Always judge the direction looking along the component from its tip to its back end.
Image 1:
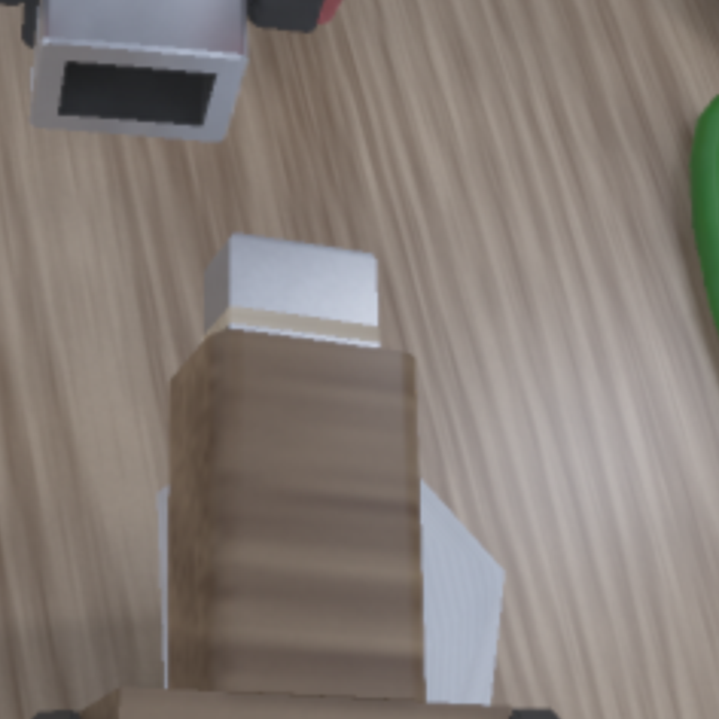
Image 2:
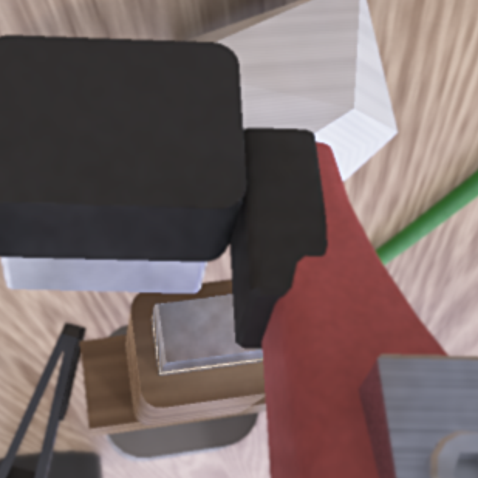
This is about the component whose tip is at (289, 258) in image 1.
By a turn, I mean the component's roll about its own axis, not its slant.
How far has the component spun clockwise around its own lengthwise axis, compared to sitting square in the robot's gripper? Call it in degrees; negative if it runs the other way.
-21
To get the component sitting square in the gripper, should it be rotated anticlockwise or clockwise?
clockwise
